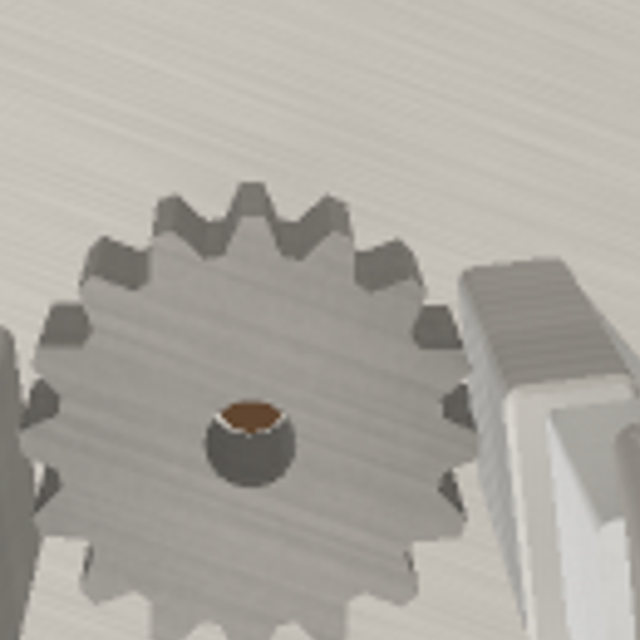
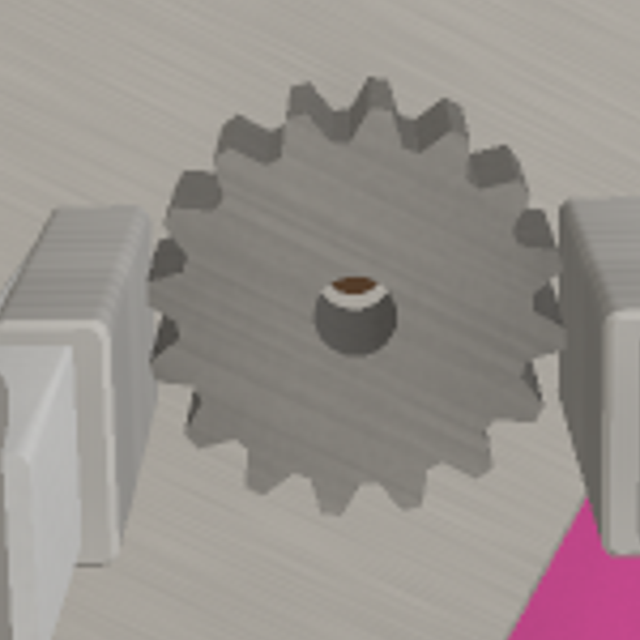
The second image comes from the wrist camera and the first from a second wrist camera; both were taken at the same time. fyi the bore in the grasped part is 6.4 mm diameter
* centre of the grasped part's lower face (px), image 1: (249, 393)
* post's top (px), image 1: (251, 399)
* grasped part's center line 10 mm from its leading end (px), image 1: (250, 433)
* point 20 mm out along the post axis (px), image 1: (253, 485)
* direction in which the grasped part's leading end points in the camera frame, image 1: [0.00, -0.22, 0.97]
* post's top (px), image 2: (353, 264)
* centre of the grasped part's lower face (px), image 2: (354, 271)
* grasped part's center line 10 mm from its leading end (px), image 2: (355, 307)
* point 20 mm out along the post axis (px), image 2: (354, 339)
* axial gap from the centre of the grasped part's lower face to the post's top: 0 mm
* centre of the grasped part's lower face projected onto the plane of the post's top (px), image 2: (354, 271)
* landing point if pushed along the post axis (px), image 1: (249, 393)
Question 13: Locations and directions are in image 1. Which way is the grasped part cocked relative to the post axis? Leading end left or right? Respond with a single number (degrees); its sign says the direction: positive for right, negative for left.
0
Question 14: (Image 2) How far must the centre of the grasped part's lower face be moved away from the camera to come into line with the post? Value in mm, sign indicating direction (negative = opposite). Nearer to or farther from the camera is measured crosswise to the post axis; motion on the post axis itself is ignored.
-1
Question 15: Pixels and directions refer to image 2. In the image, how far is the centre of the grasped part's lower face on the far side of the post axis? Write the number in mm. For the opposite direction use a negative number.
+1
